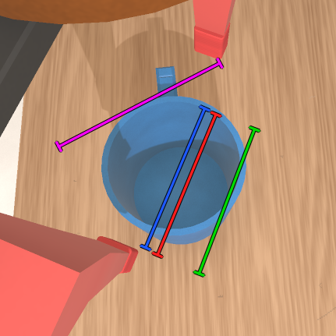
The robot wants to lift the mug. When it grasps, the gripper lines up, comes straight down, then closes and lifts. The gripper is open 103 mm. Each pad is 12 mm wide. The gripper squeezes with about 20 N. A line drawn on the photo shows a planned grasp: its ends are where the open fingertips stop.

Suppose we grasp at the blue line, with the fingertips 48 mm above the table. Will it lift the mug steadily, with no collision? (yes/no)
yes
